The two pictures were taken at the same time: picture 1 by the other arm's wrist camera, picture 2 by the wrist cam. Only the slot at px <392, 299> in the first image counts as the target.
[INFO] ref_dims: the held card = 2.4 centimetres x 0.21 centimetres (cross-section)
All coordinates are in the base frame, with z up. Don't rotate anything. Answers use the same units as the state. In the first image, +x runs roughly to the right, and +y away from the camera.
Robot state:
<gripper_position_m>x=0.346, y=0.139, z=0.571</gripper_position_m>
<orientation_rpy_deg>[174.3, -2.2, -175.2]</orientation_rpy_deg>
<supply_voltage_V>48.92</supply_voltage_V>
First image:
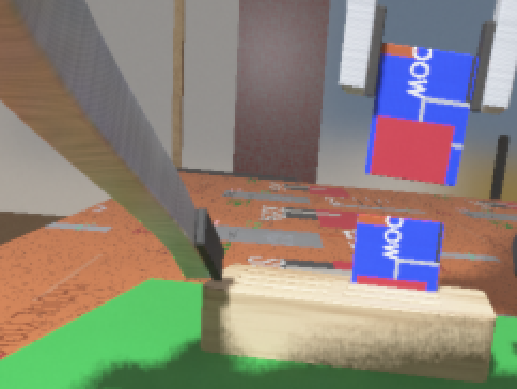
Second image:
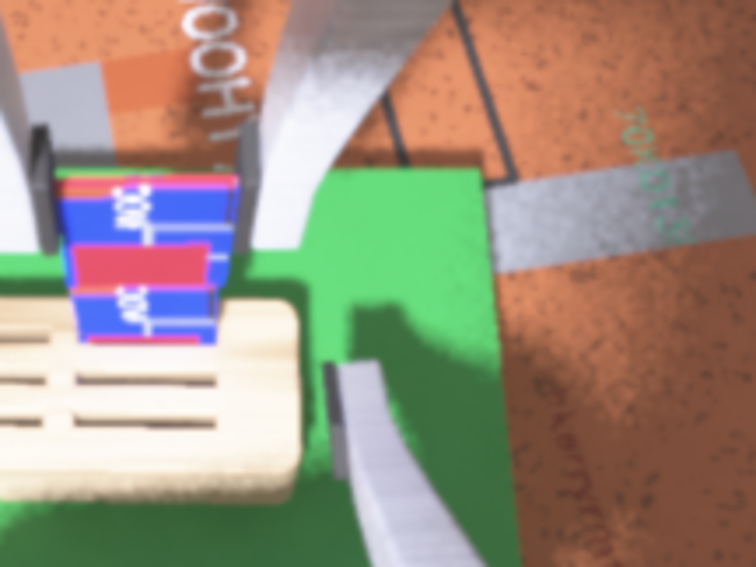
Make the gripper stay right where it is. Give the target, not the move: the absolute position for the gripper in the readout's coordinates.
x=0.346, y=0.139, z=0.571
